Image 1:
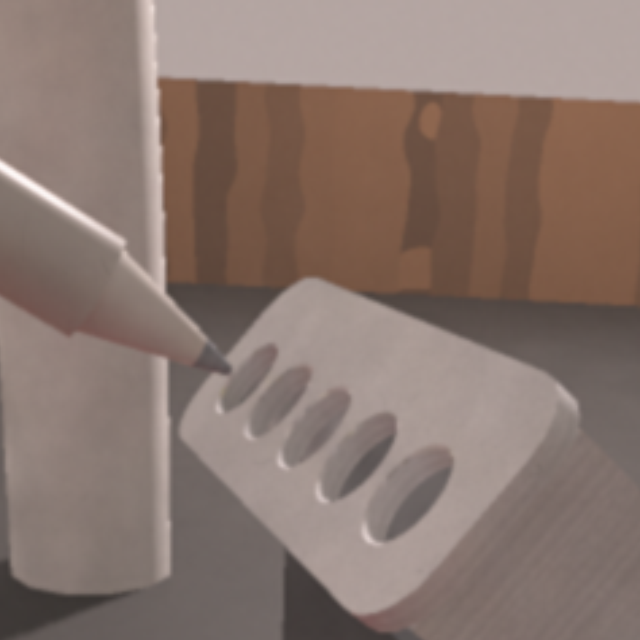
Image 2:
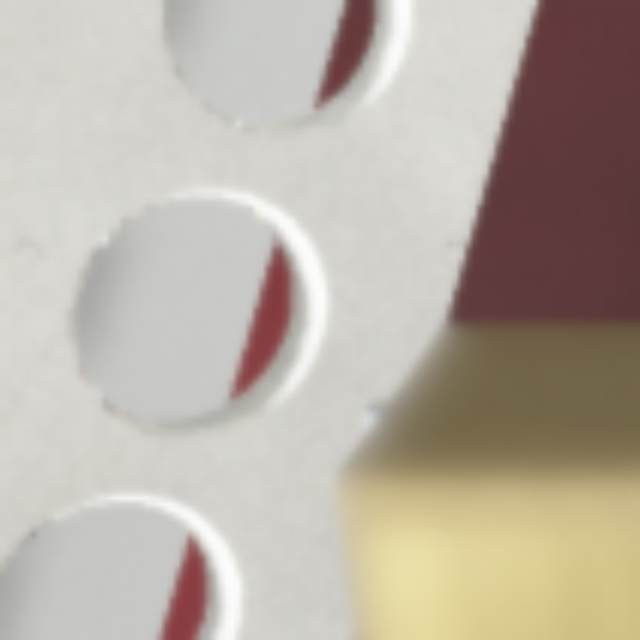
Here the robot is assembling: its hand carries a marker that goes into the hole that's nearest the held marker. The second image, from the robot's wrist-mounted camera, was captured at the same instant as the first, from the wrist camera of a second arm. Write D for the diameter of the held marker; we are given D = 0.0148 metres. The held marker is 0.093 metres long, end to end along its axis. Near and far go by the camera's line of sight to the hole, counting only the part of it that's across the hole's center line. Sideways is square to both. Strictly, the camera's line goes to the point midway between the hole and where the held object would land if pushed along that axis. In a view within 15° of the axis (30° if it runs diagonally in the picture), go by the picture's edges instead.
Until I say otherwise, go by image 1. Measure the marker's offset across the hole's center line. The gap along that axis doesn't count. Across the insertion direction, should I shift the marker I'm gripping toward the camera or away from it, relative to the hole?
I should shift it toward the camera.

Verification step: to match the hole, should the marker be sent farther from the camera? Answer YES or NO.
NO

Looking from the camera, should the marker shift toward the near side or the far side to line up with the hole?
Near side

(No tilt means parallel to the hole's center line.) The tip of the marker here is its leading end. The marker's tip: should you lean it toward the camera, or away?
away

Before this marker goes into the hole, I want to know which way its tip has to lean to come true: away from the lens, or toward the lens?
Away from the lens

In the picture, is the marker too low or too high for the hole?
It's too low in the picture.

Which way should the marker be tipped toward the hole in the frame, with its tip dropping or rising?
dropping
